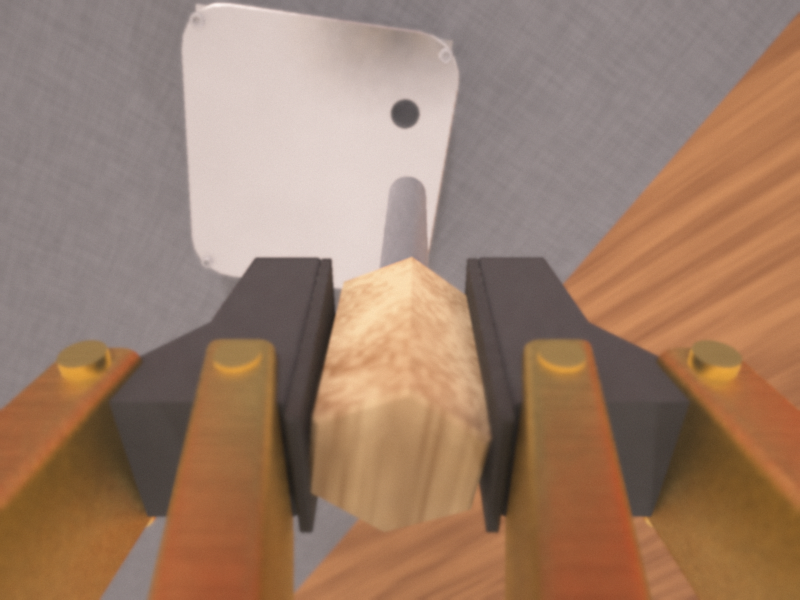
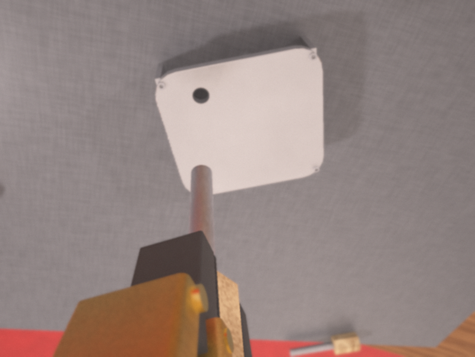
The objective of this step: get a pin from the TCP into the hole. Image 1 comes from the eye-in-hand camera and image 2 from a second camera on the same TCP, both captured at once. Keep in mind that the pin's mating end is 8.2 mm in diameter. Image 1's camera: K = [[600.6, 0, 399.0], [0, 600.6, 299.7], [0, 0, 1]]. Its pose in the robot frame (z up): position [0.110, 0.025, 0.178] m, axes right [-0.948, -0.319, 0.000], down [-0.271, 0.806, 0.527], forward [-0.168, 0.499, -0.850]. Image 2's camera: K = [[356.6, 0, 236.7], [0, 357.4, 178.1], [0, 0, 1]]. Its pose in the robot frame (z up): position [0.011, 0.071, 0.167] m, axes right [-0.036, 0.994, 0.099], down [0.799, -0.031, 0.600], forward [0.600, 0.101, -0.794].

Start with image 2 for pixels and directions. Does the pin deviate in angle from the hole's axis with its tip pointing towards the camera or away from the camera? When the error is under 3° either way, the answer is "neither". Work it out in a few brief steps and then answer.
If it were straight, the pin would be seen about 36° from end-on
It's seen about 38° from end-on
Its rear end leans 38 - 36 = 2° away from the camera, so its tip points towards the camera
=> neither
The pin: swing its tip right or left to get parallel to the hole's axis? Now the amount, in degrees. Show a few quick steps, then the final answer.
Tip at (201, 173)
20 mm back along its center line: (201, 209)
If it were straight, that would be at (202, 207)
The difference has a component of 1.3 px left
At about 2.91 px/mm, that's 1.3 / 2.91 = 0.4 mm
Its rear end leans asin(0.4 / 20) = 1° that way, so its tip points right
=> 1° left
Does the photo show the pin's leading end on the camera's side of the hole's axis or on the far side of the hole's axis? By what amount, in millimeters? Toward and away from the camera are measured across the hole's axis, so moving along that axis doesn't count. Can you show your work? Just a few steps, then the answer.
Image 2: tip at (201, 173), hole at (201, 95)
Image 1: tip at (407, 194), hole at (405, 114)
Let g be the gap along the axis, d the offset away from image 2's camera, and s the offset to the right in image 2
s ≈ -1.1 mm
In image 2 it looks 29.3 mm out along the axis: 0.41 g + 0.91 d + 0.01 s = 29.3
In image 1 it looks -0.1 mm across the axis (right is positive): -0.94 d - 0.34 s = -0.1
Solving: g = 70.4 mm, d = 0.5 mm
=> 0.5 mm to the far side
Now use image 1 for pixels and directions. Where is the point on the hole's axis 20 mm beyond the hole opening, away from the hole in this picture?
(405, 132)
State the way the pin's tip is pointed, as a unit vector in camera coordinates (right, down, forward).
[0.03, -0.50, 0.87]
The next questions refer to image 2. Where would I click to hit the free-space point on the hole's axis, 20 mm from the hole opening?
(201, 112)
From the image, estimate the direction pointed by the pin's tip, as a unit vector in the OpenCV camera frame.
[-0.08, -0.63, 0.77]
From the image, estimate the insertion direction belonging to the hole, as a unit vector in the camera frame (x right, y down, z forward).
[-0.10, -0.60, 0.79]
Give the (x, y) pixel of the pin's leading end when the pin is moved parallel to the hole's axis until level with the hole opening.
(199, 96)
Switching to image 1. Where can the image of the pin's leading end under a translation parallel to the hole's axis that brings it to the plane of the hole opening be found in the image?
(404, 110)
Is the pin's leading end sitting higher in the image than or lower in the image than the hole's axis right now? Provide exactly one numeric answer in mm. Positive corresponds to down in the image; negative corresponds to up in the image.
-1.2
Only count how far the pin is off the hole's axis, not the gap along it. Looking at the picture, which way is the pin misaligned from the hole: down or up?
Up
